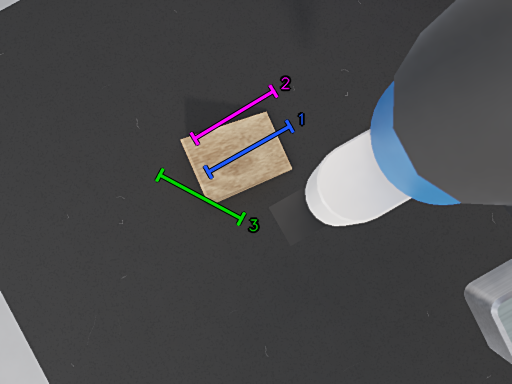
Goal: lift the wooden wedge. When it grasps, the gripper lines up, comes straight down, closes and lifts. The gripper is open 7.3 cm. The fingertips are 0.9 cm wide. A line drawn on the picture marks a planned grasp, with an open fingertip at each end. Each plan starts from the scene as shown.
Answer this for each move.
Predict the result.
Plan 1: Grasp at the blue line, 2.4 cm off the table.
A finger hits the wooden wedge on the way in.
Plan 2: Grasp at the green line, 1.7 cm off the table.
It slips out as the fingers close.
